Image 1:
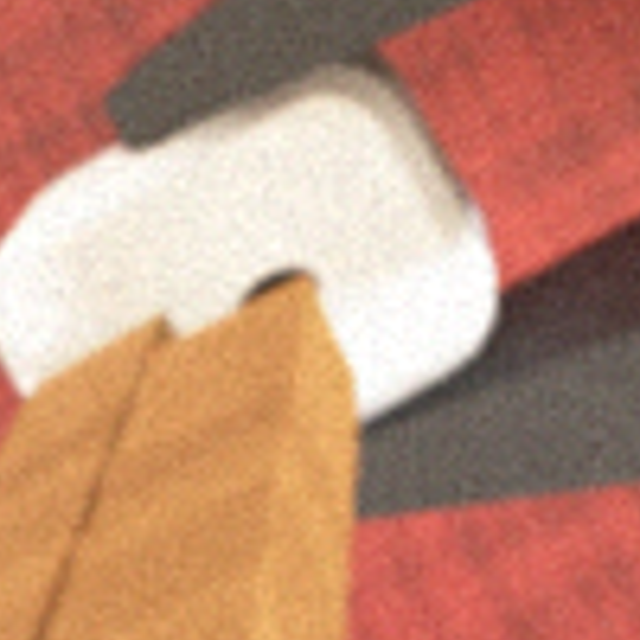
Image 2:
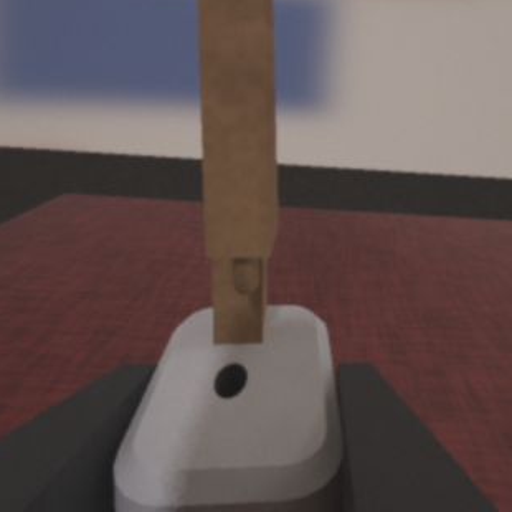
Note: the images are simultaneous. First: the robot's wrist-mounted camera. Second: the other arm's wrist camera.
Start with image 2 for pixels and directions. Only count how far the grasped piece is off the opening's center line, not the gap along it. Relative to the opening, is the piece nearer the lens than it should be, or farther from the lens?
Nearer
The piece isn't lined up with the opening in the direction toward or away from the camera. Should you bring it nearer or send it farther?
Farther
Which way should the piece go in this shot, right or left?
It should go left.
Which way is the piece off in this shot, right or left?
It's off to the right.
